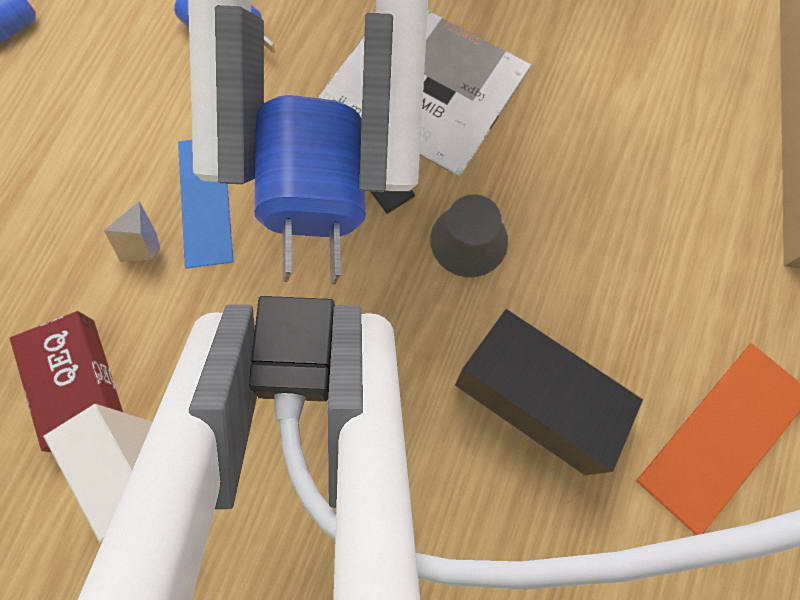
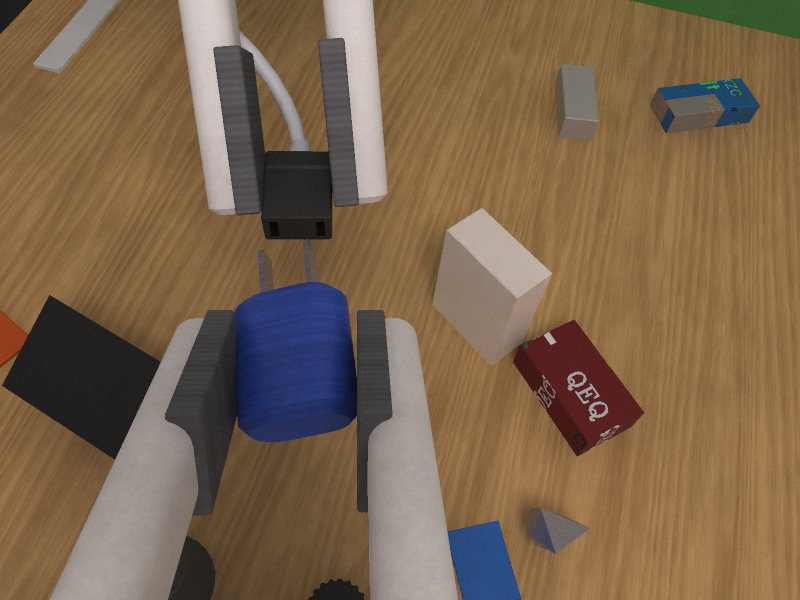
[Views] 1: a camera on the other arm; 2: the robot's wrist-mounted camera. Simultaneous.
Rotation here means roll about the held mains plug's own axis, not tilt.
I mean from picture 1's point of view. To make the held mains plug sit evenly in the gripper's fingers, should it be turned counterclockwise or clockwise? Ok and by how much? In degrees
counterclockwise, 16 degrees

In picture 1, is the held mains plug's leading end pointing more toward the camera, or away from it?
toward

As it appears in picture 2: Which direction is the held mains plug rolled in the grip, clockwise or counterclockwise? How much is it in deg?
counterclockwise, 16 degrees
